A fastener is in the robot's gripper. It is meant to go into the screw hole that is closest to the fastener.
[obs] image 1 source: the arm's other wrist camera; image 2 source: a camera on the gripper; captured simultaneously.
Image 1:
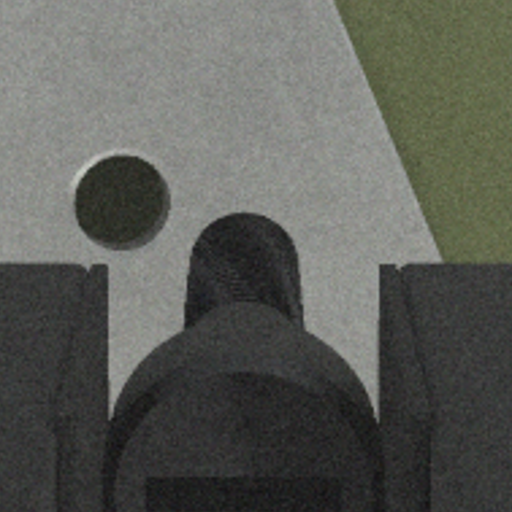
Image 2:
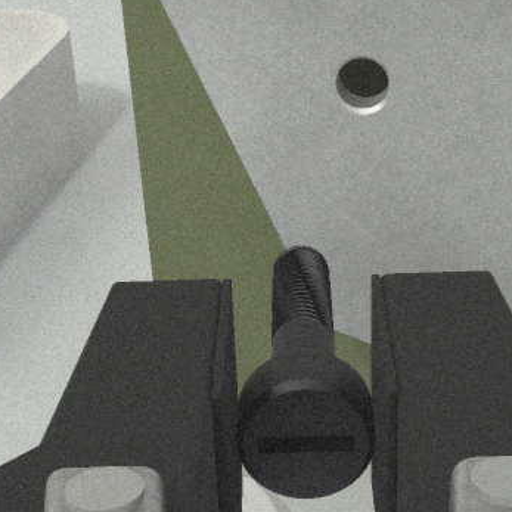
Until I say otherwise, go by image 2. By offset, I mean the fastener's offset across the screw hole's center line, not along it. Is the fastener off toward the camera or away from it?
away

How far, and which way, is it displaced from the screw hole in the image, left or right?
1 mm left

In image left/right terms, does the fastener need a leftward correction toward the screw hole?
No

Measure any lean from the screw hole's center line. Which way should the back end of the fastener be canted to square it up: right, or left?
It should be canted left.

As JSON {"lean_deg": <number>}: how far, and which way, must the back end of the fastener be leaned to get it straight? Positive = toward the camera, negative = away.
{"lean_deg": -9}
